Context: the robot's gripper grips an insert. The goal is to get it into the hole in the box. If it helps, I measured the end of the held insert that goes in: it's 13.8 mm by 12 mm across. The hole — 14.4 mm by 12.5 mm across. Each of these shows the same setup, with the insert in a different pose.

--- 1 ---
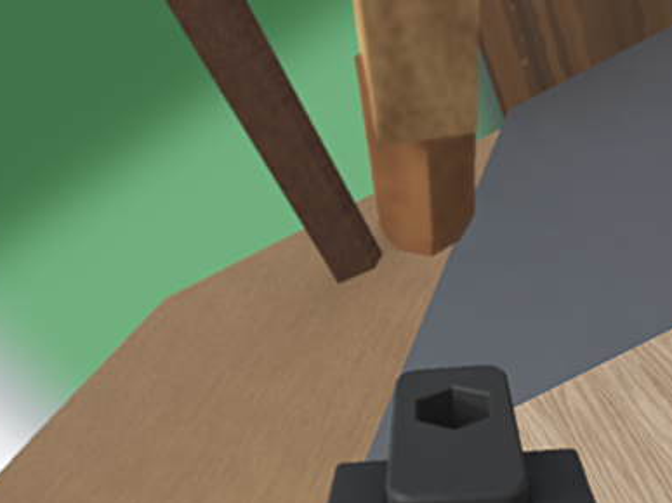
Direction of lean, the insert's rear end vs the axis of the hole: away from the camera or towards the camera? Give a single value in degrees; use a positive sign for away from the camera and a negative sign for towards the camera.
-19.3
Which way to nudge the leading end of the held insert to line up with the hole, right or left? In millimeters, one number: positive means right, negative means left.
2.5
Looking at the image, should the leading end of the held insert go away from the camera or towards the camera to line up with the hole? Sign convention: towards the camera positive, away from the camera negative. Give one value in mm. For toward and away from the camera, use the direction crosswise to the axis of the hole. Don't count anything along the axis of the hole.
-5.1
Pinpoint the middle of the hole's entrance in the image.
[453, 406]

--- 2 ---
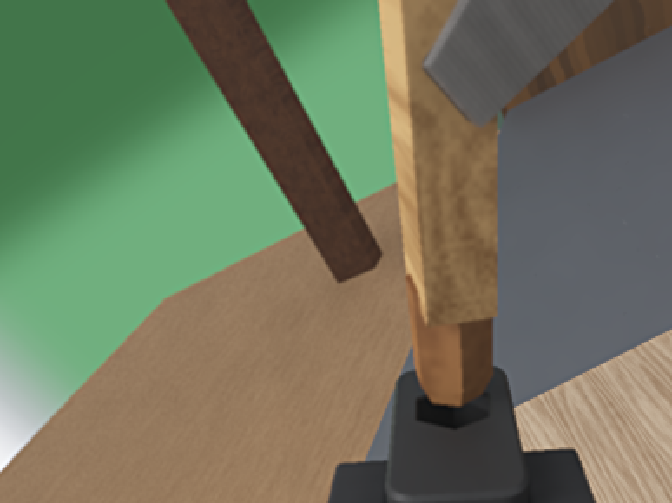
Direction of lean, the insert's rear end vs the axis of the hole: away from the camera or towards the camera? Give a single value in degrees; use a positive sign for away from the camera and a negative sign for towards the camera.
-2.3
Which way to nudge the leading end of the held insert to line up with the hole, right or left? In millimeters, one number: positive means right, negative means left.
-0.3
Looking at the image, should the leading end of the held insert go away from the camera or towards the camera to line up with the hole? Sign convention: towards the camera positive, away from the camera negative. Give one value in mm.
1.8
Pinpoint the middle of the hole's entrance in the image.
[453, 406]

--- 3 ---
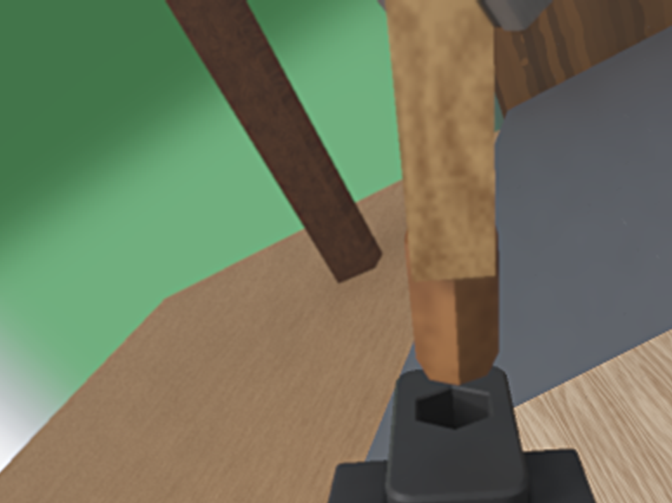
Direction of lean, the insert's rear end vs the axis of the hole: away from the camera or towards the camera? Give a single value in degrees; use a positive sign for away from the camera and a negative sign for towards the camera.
0.9
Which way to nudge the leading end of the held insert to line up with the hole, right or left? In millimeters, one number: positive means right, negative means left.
-1.1
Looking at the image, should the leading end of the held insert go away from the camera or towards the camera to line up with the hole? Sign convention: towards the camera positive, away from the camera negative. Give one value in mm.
-6.8
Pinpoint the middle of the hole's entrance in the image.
[453, 406]

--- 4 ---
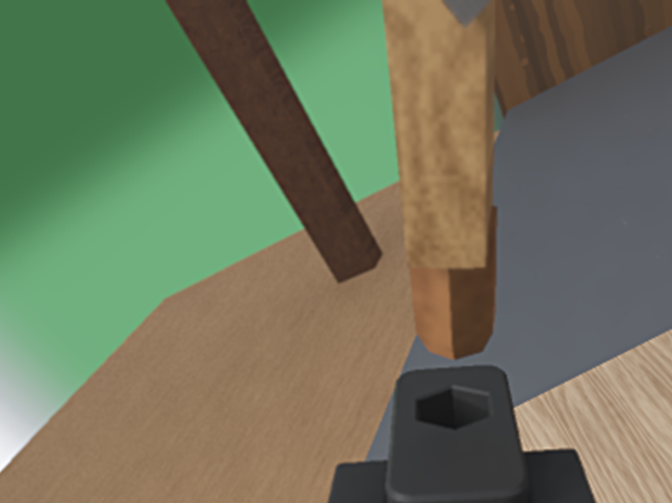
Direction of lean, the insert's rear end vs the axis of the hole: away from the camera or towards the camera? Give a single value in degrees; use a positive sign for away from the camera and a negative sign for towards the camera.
-6.3
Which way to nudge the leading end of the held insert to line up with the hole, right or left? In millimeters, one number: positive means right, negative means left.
-1.2
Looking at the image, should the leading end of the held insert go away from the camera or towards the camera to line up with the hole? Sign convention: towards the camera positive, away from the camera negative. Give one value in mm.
1.2
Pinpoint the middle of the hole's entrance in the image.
[453, 406]
